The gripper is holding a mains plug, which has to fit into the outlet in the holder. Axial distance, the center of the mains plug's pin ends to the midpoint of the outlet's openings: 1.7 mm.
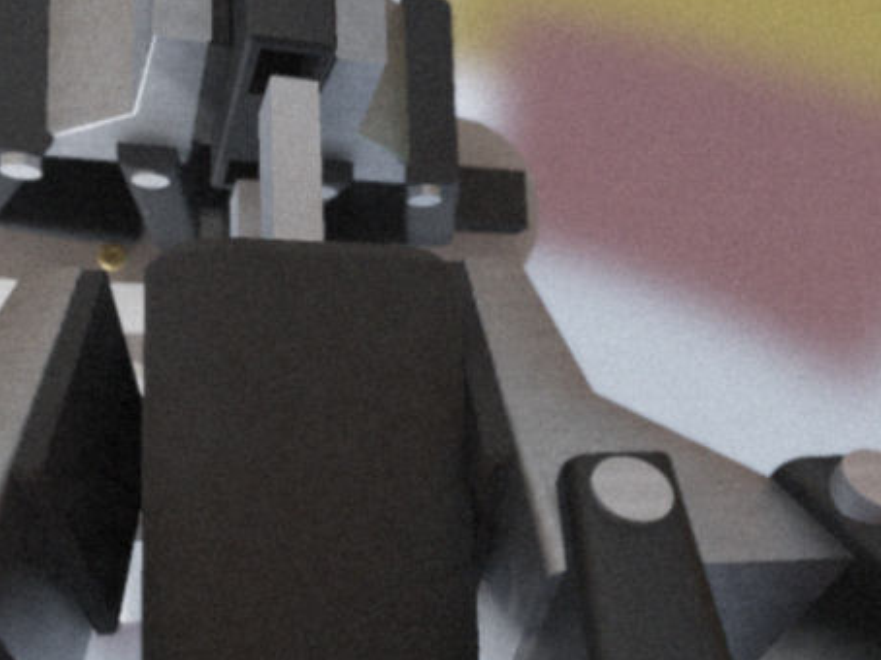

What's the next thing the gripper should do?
It's lined up and straight, so guide it straight in.
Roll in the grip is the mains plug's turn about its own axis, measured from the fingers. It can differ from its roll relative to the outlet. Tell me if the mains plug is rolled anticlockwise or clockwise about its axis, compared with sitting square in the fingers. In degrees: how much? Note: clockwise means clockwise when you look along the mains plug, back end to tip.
clockwise, 14°
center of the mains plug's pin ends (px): (266, 147)
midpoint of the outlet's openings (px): (262, 132)
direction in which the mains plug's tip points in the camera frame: [-0.03, -0.99, 0.15]
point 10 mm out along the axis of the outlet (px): (264, 226)
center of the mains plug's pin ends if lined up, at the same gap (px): (263, 148)
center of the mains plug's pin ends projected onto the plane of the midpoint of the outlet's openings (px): (266, 131)
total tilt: 0°
